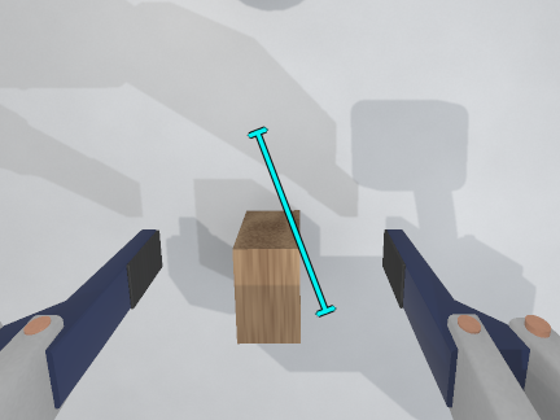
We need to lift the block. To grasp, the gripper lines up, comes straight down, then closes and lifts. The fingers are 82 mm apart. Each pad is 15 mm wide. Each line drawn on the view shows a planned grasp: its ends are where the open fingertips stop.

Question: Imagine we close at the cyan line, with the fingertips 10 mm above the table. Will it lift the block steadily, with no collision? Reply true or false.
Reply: false
